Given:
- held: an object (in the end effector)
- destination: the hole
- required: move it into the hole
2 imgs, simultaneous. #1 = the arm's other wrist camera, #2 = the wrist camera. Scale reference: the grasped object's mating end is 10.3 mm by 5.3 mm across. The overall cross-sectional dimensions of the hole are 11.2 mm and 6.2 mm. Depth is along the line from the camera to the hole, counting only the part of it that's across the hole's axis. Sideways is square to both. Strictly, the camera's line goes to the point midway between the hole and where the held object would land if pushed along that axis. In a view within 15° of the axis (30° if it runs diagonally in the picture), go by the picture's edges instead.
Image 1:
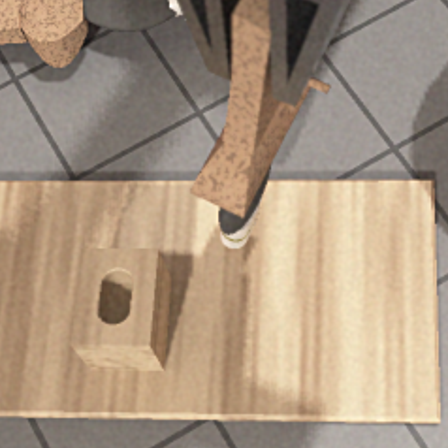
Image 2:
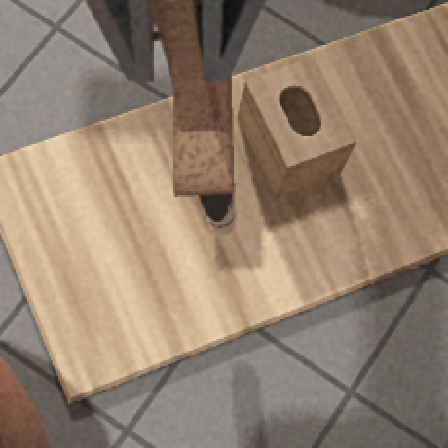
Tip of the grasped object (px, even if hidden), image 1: (239, 226)
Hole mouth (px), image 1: (115, 296)
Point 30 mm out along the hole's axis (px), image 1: (72, 223)
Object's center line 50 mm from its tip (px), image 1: (259, 90)
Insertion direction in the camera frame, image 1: [0.06, 0.36, 0.93]
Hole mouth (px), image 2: (300, 111)
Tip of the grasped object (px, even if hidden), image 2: (222, 210)
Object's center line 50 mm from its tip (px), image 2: (192, 66)
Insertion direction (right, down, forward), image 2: [-0.08, 0.28, 0.96]
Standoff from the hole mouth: 1.4 mm
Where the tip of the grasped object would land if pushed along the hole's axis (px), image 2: (221, 213)
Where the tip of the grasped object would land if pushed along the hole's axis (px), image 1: (240, 229)
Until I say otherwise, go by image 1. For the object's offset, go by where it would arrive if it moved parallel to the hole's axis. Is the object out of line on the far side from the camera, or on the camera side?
On the far side from the camera, 3.7 mm.
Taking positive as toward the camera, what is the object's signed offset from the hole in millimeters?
-3.7 mm
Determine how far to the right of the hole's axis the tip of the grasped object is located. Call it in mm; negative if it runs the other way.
27.2
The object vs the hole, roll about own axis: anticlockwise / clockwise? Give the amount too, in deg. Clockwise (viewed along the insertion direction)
Clockwise, 22 degrees
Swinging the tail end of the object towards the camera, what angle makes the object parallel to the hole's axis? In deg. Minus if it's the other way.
-8
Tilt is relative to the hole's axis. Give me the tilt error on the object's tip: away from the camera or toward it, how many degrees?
Away from the camera, 8°
